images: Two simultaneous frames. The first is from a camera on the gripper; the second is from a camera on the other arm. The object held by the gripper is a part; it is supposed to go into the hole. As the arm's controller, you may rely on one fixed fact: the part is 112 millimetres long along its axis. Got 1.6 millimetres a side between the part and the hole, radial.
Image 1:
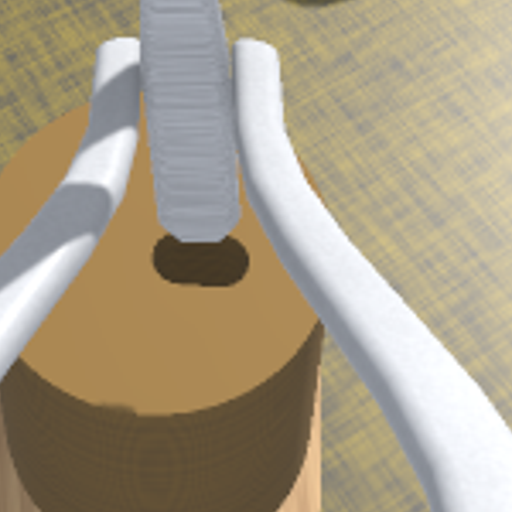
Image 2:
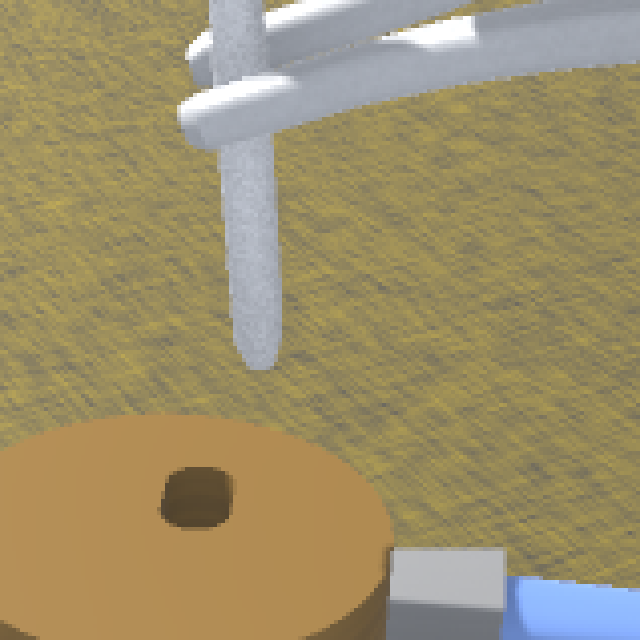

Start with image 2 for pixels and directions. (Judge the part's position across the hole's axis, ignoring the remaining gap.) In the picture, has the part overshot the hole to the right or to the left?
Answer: It has overshot to the right.
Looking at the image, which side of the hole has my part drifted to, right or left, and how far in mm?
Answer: Right, 7.1 mm
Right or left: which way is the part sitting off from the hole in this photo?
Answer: right
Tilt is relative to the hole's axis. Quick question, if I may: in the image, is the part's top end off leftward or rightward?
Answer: It is off 5° leftward.
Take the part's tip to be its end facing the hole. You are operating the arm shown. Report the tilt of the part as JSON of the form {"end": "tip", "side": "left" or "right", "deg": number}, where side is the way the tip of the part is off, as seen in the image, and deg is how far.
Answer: {"end": "tip", "side": "right", "deg": 5}
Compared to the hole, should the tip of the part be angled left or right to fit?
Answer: Left.
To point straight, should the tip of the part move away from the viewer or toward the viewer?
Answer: toward
